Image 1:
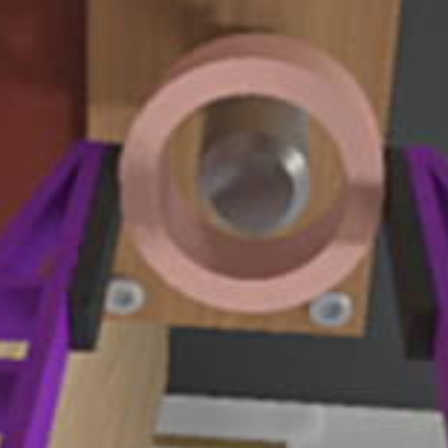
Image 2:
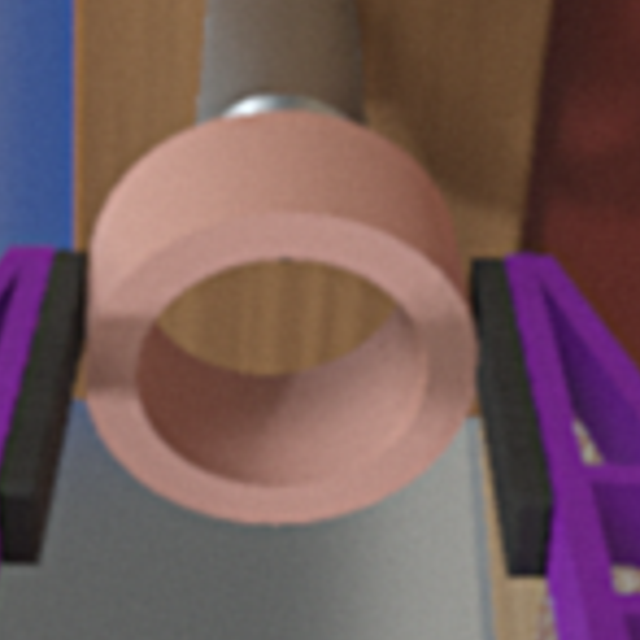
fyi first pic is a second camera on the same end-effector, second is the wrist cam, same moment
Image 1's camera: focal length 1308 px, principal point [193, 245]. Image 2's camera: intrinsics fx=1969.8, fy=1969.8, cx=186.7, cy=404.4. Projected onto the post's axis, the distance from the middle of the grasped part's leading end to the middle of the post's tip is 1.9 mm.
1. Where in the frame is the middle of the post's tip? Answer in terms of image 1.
[251, 191]

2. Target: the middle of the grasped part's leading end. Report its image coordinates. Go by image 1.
[257, 154]

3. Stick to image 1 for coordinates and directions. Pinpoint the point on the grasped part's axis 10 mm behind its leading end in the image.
[251, 180]

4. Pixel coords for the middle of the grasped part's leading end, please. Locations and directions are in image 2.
[273, 267]

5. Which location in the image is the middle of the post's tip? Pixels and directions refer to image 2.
[282, 188]

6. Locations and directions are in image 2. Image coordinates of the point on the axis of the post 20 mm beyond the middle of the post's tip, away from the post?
[283, 325]

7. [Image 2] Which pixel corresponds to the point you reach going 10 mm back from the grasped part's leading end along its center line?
[279, 351]

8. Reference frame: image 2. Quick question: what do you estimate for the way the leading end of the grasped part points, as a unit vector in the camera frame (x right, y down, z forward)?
[-0.01, -0.63, 0.78]

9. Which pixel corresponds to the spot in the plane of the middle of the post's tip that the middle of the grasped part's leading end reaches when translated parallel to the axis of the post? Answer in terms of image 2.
[273, 255]

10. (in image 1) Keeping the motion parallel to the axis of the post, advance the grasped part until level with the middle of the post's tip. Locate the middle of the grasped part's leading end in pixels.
[257, 147]

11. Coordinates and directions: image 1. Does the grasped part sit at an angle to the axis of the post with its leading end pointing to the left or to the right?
right

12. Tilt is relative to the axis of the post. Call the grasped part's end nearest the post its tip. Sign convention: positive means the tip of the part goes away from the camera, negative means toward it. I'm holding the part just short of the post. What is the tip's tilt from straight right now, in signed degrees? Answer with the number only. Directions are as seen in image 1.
7.4

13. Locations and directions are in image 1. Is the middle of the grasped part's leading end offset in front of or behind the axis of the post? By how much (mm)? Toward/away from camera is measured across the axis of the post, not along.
5.3 mm in front

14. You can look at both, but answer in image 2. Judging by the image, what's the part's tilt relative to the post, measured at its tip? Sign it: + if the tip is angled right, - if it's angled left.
-2.3°

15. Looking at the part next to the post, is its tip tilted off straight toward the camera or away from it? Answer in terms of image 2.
Its tip is tilted off toward the camera.
